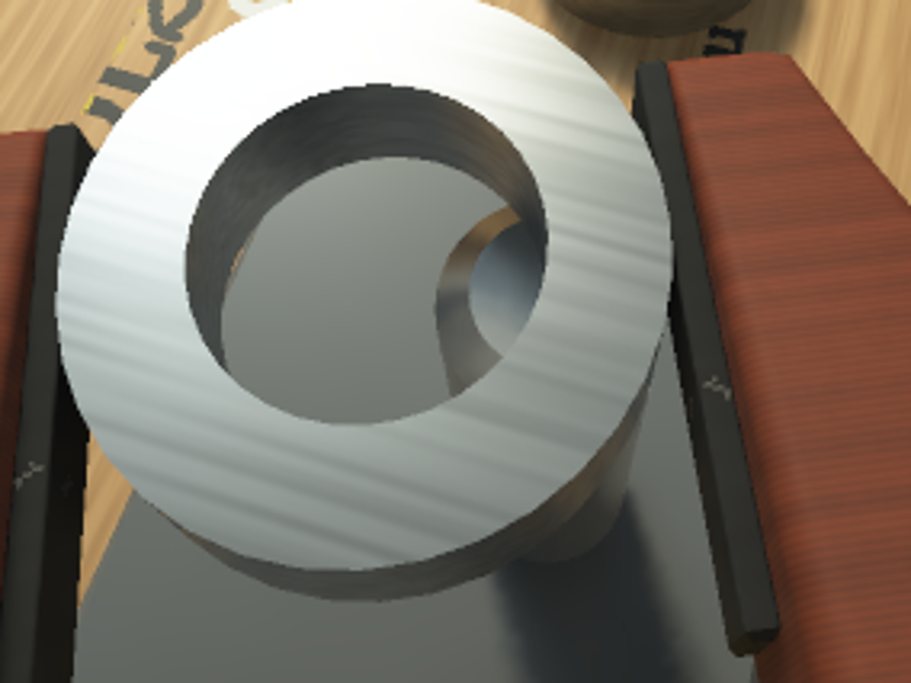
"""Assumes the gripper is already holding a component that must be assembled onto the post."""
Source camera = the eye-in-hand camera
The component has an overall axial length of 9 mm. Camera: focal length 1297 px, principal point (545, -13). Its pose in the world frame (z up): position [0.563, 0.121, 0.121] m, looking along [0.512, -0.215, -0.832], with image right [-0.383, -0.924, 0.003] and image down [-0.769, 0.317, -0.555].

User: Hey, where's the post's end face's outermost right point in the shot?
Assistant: (629, 278)
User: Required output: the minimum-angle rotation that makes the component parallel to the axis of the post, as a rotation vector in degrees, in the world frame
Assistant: [0, 0, 0]
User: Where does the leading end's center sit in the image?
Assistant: (385, 304)
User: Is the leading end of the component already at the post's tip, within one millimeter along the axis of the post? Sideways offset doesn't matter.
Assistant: yes
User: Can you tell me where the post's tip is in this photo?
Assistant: (550, 290)
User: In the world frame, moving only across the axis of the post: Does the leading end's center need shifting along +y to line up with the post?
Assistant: no
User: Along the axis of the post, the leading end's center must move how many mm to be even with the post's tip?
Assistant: 0.2 mm
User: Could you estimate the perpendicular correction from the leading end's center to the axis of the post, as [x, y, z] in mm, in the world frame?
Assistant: [-2.7, -8.6, 0.0]
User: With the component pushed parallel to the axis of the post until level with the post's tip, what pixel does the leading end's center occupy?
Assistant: (385, 304)
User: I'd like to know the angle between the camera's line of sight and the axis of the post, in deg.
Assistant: 20.6 deg
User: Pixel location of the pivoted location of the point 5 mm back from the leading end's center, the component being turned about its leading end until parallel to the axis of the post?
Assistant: (375, 269)
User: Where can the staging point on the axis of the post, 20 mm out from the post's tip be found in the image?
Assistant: (553, 120)
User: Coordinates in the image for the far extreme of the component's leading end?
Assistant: (363, 70)
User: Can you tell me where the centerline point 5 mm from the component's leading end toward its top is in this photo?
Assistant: (375, 269)
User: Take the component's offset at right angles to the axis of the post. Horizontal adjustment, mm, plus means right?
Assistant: 9.0 mm
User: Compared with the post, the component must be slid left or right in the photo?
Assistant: Right
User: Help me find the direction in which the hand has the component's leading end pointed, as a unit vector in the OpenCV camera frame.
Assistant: [0.00, 0.56, 0.83]
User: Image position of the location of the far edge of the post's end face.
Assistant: (537, 216)
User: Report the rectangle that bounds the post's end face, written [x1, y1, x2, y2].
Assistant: [469, 216, 630, 371]
